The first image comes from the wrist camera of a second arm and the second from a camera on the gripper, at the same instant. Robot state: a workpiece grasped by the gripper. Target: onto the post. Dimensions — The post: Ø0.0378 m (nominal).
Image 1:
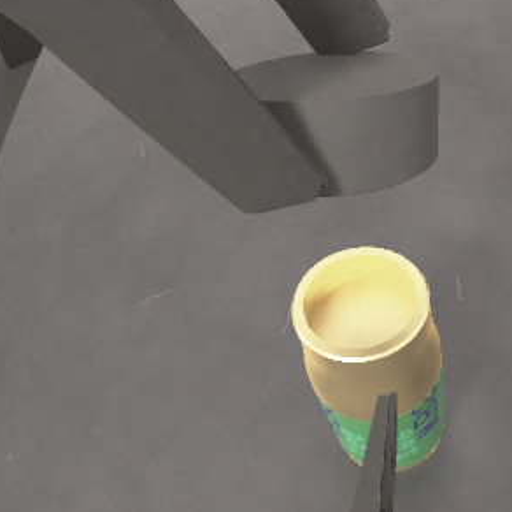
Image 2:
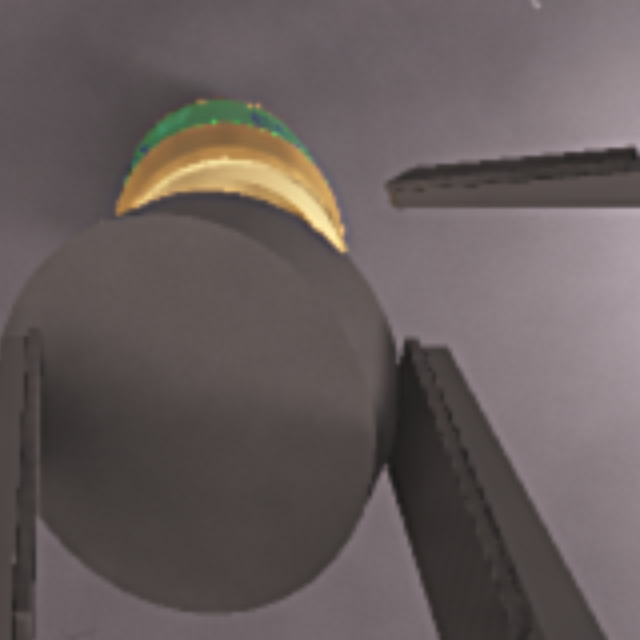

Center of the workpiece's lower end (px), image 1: [333, 152]
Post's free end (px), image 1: [359, 298]
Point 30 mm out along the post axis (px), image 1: [341, 220]
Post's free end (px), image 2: [231, 275]
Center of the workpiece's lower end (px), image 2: [219, 366]
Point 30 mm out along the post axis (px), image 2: [238, 328]
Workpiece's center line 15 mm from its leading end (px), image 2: [179, 406]
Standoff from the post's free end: 47.4 mm
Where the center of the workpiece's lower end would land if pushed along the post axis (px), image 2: [212, 273]
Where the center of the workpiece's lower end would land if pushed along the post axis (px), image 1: [362, 289]
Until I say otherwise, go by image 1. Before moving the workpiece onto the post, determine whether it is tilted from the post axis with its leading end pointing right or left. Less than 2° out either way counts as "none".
Left
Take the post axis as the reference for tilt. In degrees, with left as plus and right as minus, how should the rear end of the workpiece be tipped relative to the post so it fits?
+8°
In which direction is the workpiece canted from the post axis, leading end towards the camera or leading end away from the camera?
Towards
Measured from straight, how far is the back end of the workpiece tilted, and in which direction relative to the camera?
17°, away from the camera
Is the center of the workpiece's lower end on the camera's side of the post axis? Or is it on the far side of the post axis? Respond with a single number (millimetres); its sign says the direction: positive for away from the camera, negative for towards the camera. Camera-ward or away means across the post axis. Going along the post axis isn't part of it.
2.7
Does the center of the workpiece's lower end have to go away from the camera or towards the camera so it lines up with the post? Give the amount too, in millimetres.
Towards, 2.7 mm
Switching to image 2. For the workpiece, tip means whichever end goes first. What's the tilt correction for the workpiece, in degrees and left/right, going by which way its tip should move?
18° left
